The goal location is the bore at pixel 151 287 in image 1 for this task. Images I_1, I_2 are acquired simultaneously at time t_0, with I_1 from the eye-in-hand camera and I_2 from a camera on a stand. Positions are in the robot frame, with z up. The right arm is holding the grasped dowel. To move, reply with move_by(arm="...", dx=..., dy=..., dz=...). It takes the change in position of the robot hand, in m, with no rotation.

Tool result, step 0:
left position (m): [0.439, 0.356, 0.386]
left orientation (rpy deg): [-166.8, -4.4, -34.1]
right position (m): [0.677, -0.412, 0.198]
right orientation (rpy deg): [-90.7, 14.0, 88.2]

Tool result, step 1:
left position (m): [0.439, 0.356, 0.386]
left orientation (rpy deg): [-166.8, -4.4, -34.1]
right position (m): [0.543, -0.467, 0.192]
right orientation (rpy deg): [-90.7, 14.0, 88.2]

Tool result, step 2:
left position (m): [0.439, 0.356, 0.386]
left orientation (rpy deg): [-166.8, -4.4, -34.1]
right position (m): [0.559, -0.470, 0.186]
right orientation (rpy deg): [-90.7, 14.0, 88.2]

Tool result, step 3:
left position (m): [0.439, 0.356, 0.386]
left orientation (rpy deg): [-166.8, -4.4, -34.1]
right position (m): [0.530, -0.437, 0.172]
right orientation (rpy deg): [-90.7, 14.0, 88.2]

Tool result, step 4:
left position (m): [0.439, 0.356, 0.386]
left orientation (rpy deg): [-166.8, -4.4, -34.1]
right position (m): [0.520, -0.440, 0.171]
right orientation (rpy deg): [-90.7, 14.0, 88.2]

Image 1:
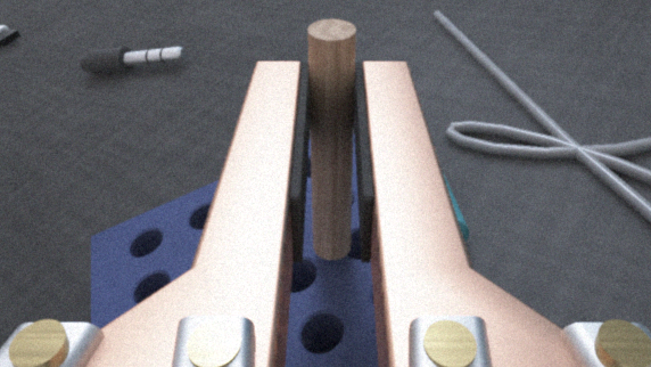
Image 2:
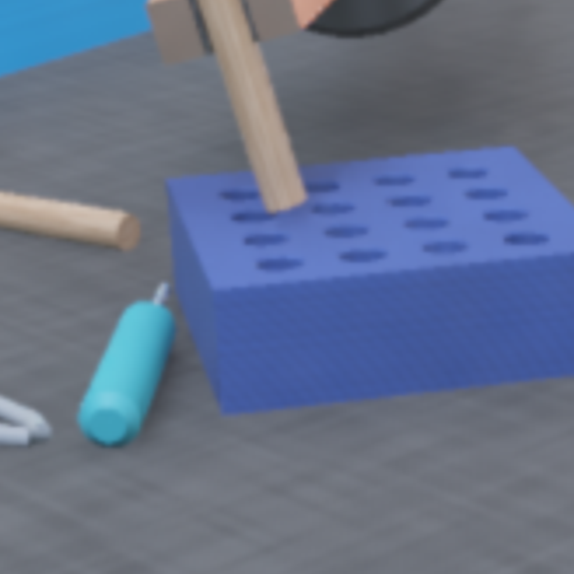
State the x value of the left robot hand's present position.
0.439 m
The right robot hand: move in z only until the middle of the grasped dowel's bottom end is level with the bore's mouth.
move_by(arm="right", dx=0.000, dy=0.000, dz=-0.002)
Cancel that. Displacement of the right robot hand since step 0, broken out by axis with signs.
[-0.157, -0.028, -0.027]
